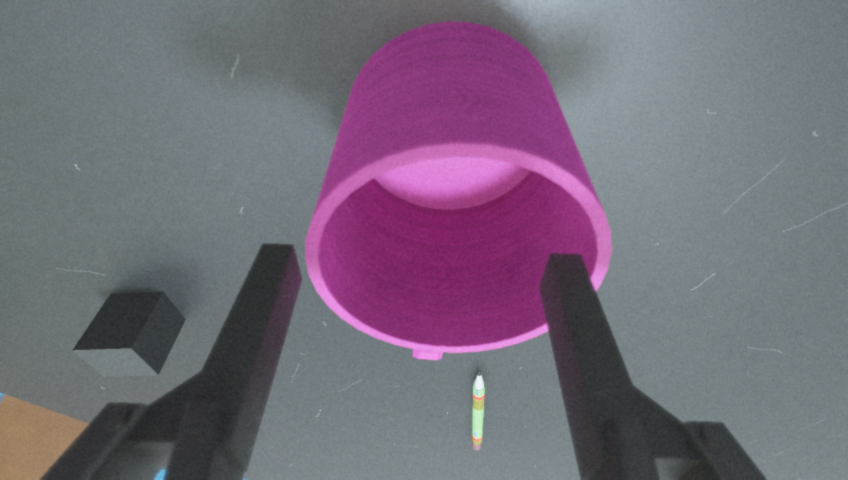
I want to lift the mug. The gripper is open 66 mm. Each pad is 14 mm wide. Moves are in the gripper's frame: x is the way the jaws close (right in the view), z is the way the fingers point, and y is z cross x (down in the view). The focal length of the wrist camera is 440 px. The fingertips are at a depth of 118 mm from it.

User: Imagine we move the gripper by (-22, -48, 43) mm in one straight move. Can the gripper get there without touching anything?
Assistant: No.
